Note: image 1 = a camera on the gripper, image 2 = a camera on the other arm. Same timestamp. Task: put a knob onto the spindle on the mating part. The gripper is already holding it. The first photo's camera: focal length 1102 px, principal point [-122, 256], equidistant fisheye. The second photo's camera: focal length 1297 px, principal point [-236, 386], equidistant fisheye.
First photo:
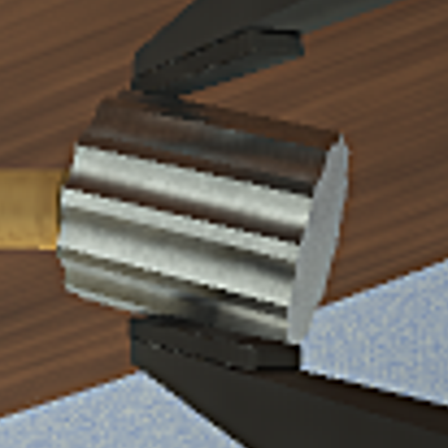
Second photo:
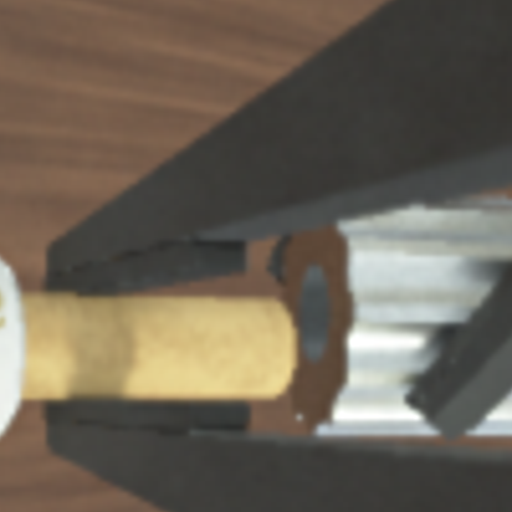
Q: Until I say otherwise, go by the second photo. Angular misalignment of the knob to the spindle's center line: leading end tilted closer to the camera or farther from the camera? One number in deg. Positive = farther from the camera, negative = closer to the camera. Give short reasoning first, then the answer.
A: Leading end at [314, 312]
10 mm back along its center line: [423, 315]
If it were straight, that would be at [409, 315]
The difference has a component of 16.7 px closer to the camera
At about 6.86 px/mm, that's 16.7 / 6.86 = 2.4 mm
Its tail end leans asin(2.4 / 10) = 14° that way, so its leading end points farther from the camera
=> +14
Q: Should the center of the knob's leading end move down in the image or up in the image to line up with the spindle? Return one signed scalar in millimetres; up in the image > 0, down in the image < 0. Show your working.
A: Leading end at [314, 312], spindle at [270, 348]
Gap along the axis ≈ 4.3 mm
Pushed straight on, it lands at [270, 311]
Its miss has a component of 36.3 px up in the image
Scale that way ≈ 12.48 px/mm
Offset = 36.3 / 12.48 = 2.9 mm
=> -2.9
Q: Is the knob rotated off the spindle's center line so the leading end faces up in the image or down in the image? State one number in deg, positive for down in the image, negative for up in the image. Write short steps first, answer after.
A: Leading end at [314, 312]
10 mm back along its center line: [423, 315]
If it were straight, that would be at [409, 315]
The difference has a component of 0.0 px down in the image
At about 11.92 px/mm, that's 0.0 / 11.92 = 0.0 mm
Its tail end leans asin(0.0 / 10) = 0° that way
=> 0
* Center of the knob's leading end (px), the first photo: [104, 193]
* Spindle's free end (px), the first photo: [68, 209]
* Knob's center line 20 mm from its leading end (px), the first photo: [311, 243]
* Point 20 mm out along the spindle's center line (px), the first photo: [275, 210]
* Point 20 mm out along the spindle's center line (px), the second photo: [461, 350]
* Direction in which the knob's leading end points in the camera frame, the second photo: [-0.99, -0.01, 0.11]
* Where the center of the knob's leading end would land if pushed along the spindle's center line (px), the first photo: [60, 193]
